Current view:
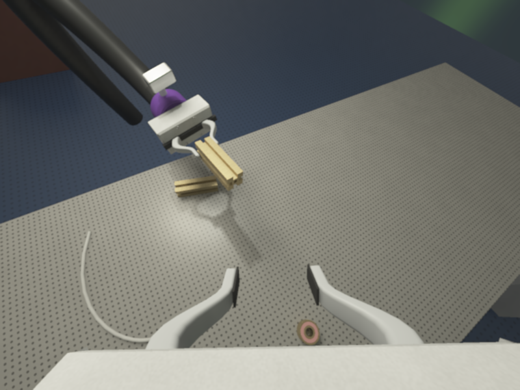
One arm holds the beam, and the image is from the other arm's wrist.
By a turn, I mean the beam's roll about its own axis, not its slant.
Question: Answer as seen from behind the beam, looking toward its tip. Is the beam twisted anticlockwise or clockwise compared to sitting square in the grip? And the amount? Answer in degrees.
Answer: 11 degrees anticlockwise

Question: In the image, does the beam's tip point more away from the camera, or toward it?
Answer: Toward
